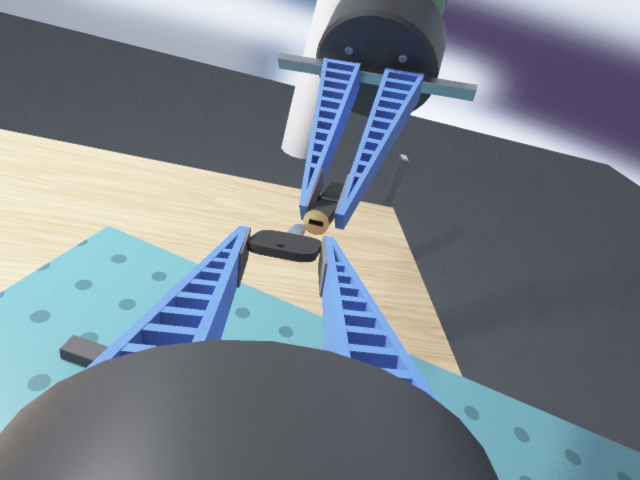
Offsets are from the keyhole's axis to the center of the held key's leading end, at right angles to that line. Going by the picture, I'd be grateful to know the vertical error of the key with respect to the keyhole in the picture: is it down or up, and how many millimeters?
Down, 2.6 mm
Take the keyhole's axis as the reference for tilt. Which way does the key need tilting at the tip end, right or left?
Right
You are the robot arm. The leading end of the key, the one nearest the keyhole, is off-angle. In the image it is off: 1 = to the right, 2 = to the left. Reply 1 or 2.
2
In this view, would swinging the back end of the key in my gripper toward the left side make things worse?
No
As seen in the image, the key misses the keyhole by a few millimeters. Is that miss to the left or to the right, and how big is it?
To the left, 6.7 mm
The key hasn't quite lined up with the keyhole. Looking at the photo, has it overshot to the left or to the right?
It has overshot to the left.
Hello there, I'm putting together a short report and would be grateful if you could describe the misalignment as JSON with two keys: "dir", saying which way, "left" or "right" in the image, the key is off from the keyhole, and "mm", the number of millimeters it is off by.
{"dir": "left", "mm": 6.7}
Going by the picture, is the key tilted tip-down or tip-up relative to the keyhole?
tip-down
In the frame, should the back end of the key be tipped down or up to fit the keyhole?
down
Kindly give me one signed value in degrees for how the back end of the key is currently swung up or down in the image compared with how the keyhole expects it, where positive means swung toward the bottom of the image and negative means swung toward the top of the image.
-10°
